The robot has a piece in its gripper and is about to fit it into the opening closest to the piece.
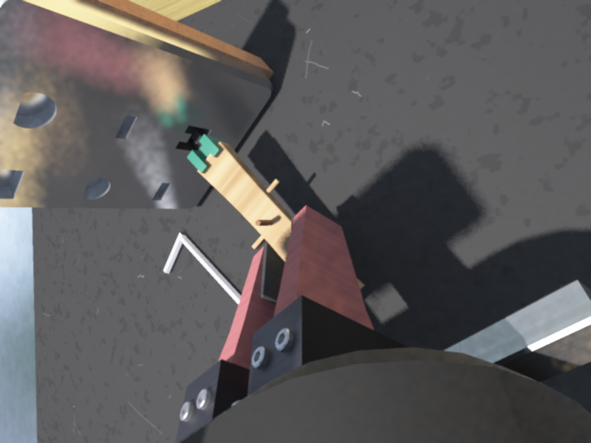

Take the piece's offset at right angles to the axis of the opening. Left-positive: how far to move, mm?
1 mm

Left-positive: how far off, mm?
-1 mm

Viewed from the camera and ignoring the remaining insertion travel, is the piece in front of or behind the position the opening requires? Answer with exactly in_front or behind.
in_front

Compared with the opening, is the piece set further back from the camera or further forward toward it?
Further forward

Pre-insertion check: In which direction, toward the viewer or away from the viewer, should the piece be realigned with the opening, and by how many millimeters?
Away from the viewer, 1 mm

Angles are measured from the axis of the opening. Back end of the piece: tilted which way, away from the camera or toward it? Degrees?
Away from the camera, 6°

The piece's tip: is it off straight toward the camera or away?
Toward, by 6°.

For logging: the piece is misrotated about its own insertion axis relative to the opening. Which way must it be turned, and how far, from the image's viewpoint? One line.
counterclockwise 10 degrees

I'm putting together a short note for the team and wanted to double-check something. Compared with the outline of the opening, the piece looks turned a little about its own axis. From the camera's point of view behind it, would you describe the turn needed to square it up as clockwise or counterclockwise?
Counterclockwise

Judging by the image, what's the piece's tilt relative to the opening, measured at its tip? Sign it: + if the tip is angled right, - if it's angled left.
-7°

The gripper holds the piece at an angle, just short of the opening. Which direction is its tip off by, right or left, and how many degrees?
Left, 7 degrees

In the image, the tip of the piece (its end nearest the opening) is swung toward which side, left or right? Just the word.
left

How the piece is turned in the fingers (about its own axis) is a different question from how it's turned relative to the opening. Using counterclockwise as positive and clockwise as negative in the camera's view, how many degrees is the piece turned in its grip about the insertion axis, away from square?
-15°
